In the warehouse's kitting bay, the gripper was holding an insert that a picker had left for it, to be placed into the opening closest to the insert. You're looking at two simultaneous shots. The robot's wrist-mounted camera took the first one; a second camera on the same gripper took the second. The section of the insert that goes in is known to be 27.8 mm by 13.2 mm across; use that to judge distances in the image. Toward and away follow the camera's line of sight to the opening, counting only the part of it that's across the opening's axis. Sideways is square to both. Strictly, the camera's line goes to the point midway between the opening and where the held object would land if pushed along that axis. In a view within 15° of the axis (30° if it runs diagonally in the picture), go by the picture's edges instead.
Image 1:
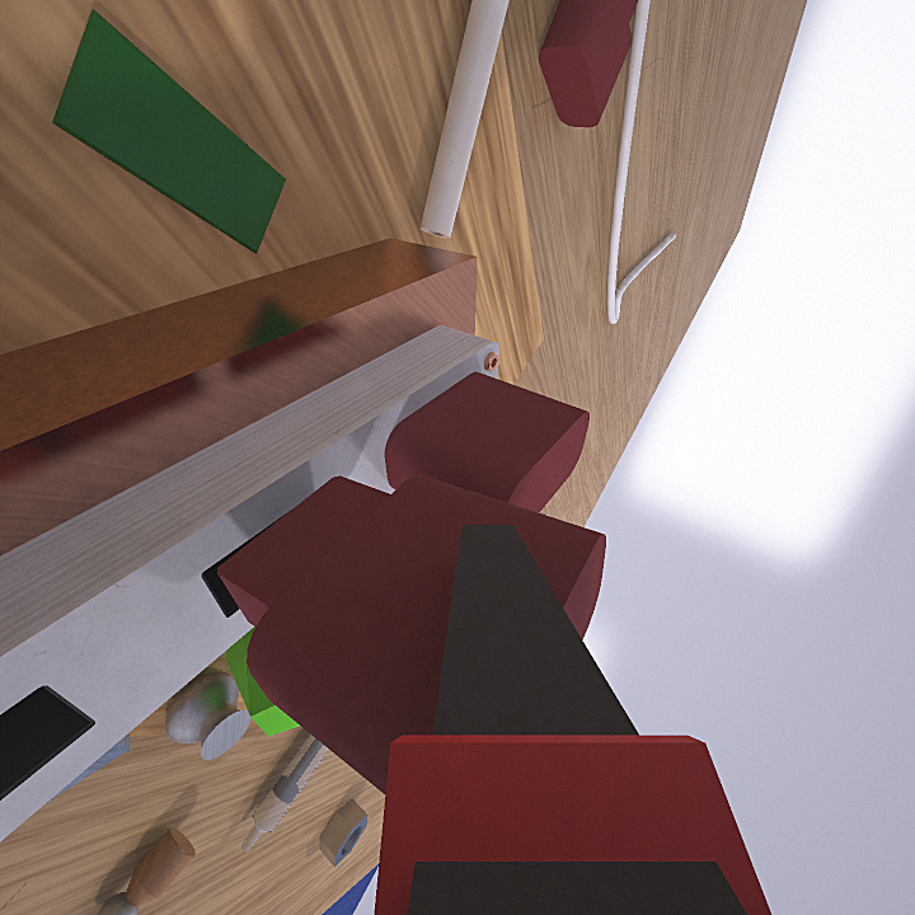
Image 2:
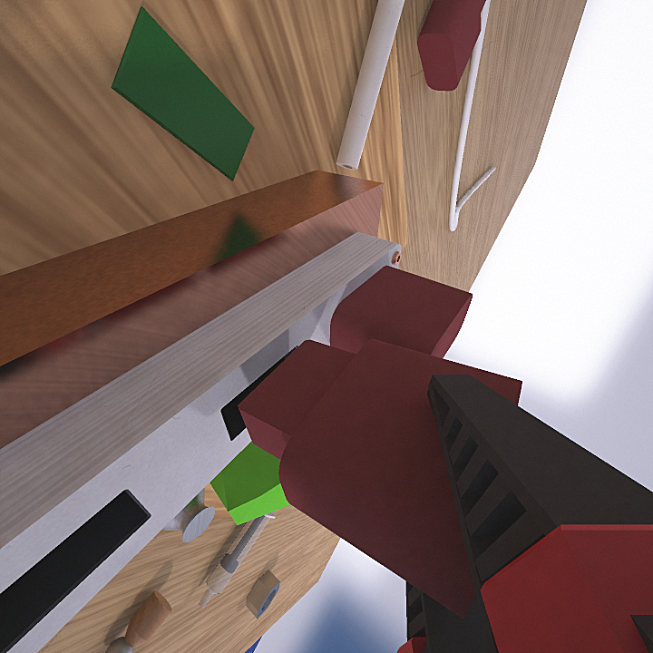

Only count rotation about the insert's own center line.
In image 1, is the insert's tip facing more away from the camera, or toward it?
away

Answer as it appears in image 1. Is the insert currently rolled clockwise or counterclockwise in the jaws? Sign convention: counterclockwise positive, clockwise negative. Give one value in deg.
0
